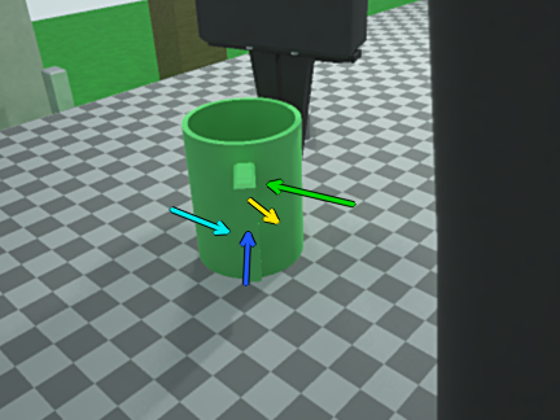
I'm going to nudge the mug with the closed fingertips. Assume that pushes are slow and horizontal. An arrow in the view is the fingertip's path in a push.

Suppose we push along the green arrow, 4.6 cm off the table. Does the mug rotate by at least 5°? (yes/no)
yes
